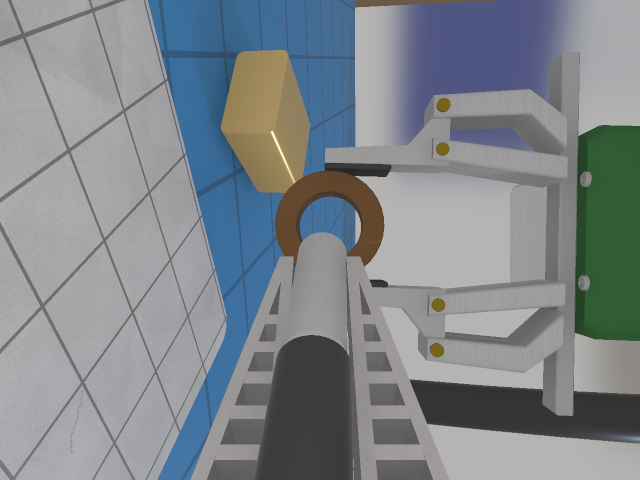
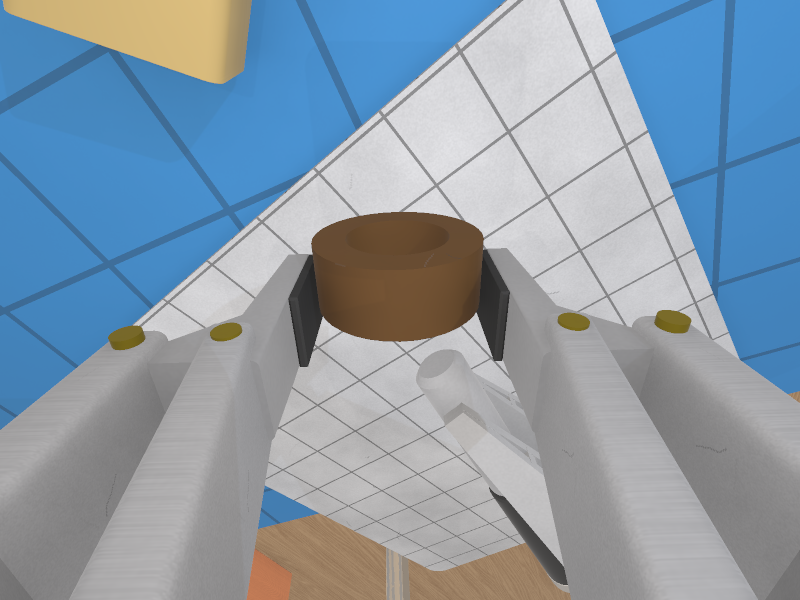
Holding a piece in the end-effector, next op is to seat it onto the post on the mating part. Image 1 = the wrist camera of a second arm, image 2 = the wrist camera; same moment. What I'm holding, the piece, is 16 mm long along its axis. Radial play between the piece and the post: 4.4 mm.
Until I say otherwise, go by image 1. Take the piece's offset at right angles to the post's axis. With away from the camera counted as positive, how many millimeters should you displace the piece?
-2 mm
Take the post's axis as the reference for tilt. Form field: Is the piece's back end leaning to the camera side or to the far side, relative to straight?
The back end leans 28° to the far side.
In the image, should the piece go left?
Yes
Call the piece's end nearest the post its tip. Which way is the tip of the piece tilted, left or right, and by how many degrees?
Left, 2 degrees
